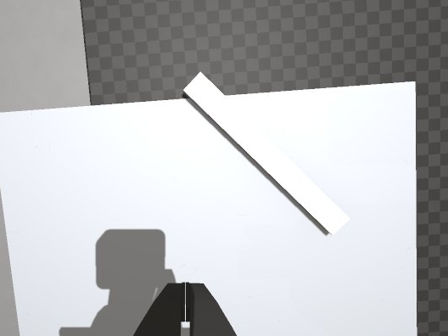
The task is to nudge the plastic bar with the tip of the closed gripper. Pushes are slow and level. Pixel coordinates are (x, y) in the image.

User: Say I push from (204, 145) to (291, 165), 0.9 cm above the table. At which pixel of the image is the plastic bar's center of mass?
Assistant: (266, 155)

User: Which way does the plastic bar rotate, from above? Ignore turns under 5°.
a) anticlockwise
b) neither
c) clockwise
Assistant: b
